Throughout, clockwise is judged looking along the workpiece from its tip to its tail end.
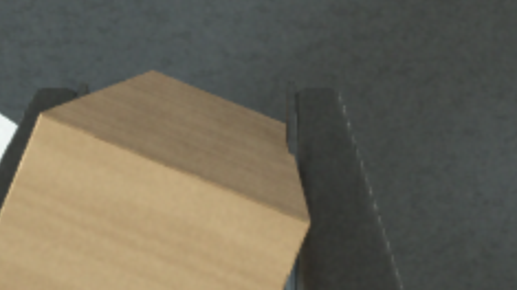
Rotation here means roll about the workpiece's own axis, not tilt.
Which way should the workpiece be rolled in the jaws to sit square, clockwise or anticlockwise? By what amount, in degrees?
22.1 degrees clockwise

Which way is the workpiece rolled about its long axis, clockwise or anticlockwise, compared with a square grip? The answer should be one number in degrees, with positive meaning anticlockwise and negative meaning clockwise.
22.1
